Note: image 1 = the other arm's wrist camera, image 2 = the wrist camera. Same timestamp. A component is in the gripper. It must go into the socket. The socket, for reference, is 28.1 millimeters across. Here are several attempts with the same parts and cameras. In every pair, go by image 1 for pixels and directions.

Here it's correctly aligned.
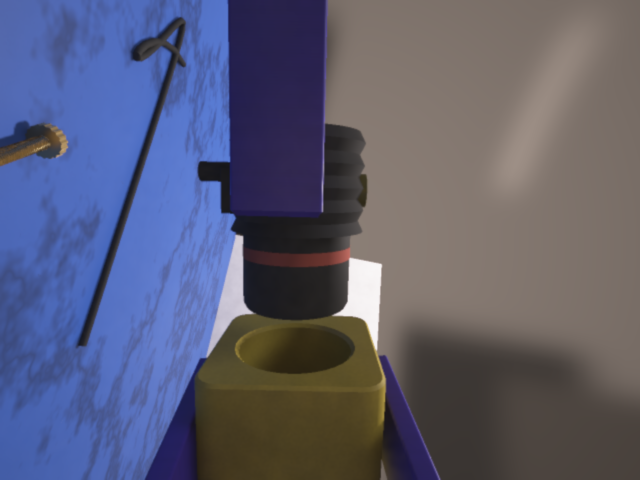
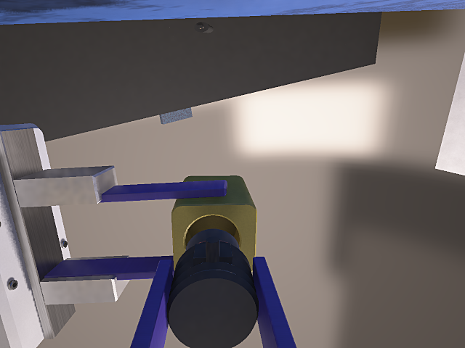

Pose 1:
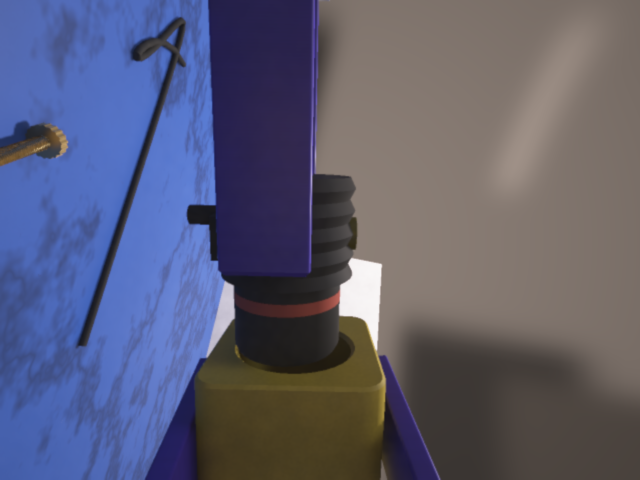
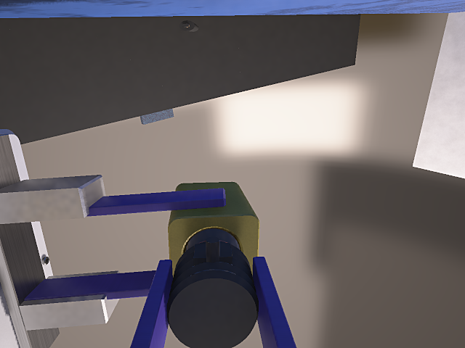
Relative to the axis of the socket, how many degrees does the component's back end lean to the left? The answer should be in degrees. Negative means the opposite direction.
0
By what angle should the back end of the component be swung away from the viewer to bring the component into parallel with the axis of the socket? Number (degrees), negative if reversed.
4
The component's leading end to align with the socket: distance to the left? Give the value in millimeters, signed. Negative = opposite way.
-2.1
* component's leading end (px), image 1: [287, 340]
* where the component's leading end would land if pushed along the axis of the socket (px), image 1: [287, 344]
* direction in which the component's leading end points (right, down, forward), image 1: [-0.02, 0.98, 0.22]
